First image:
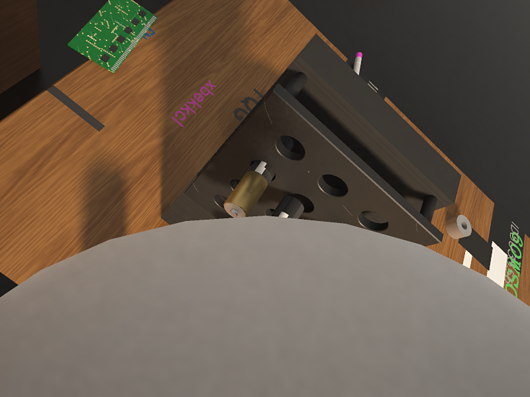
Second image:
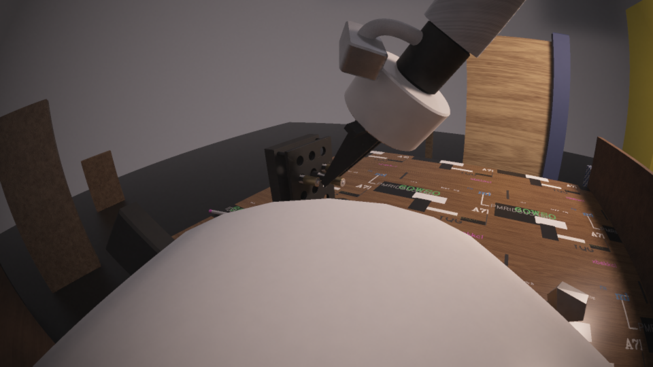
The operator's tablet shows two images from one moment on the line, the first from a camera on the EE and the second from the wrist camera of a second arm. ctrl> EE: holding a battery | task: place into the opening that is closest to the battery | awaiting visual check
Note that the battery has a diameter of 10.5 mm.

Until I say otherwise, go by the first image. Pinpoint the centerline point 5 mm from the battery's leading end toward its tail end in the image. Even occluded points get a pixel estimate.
[288, 211]
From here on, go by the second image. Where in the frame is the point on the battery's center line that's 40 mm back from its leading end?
[340, 181]
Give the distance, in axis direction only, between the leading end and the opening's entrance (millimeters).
1 mm
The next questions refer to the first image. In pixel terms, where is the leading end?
[293, 203]
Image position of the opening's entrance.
[300, 203]
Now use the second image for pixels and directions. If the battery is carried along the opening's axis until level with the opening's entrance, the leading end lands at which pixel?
[312, 174]
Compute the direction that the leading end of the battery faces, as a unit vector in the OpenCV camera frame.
[-0.80, -0.22, 0.56]
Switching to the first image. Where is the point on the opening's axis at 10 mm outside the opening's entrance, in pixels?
[291, 220]
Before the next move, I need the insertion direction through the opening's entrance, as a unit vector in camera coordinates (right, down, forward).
[0.46, -0.71, 0.53]
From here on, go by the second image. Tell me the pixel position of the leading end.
[313, 175]
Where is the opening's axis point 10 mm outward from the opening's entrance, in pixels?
[320, 174]
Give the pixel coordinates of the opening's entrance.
[313, 172]
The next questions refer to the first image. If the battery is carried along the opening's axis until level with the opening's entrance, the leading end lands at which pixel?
[294, 201]
